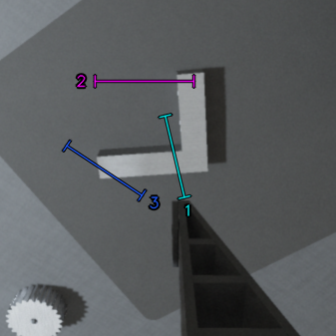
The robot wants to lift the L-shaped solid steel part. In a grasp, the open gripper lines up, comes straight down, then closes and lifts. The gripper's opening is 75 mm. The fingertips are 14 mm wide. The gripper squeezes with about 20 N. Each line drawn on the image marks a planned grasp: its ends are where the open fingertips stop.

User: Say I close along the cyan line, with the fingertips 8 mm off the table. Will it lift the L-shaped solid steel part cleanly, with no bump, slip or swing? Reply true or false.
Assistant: true
